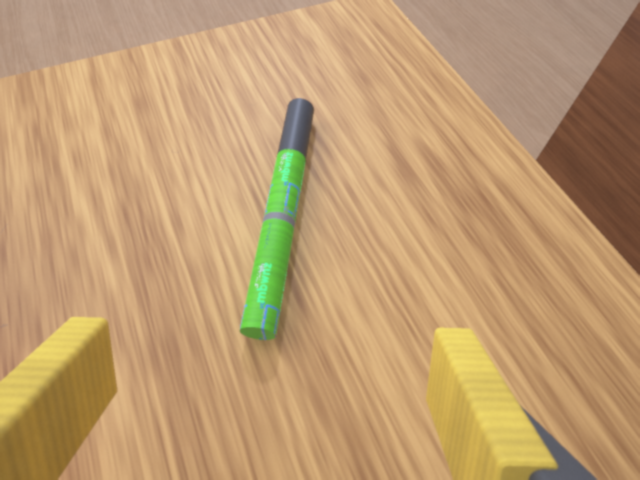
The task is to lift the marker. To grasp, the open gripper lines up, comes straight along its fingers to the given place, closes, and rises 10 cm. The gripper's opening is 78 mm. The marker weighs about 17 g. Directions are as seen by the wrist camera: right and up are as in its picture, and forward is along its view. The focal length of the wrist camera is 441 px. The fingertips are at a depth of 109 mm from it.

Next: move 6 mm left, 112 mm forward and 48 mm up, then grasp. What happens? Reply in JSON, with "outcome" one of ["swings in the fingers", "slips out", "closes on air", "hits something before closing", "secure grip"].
{"outcome": "secure grip"}
